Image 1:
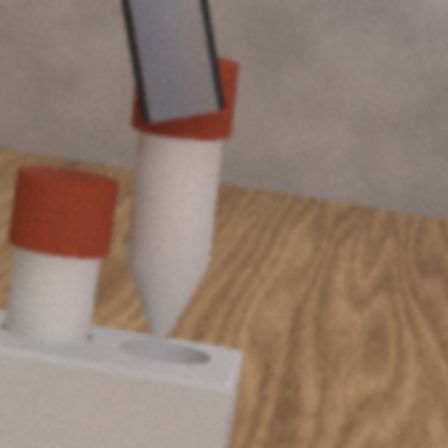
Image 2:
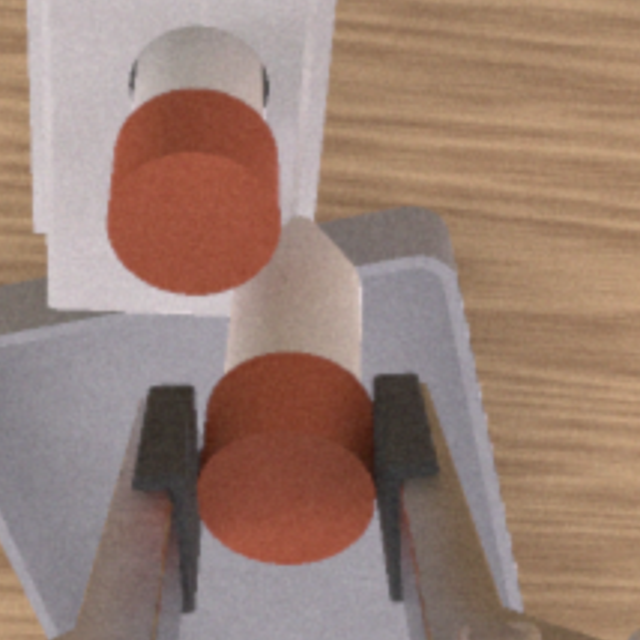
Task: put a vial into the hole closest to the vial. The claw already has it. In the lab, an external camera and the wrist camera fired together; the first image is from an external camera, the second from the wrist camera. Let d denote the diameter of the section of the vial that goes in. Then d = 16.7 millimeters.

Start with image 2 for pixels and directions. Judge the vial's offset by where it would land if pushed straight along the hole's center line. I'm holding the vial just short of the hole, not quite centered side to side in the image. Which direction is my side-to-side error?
Rightward.

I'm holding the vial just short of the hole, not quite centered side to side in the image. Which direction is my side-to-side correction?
Leftward.

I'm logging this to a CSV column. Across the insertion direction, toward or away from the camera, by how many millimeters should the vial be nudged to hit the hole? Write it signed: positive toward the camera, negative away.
-2

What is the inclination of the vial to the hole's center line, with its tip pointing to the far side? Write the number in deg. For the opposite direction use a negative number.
2

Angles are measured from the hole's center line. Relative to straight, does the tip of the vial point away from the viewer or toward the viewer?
away
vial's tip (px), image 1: [160, 332]
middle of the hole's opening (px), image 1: [164, 351]
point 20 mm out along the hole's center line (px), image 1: [180, 251]
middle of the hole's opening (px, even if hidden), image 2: [192, 236]
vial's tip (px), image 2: [300, 228]
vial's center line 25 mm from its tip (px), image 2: [294, 335]
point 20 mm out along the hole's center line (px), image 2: [189, 326]
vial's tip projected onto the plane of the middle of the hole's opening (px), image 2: [300, 226]
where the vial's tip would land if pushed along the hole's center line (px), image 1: [159, 334]

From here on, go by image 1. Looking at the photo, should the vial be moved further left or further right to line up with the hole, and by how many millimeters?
Further right, 2 mm

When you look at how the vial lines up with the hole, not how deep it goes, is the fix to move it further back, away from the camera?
No

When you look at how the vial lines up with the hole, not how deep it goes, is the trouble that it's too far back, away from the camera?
Yes

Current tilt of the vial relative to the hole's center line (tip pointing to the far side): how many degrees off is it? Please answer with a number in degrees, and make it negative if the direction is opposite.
3

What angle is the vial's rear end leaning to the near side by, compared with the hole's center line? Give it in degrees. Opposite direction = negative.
3
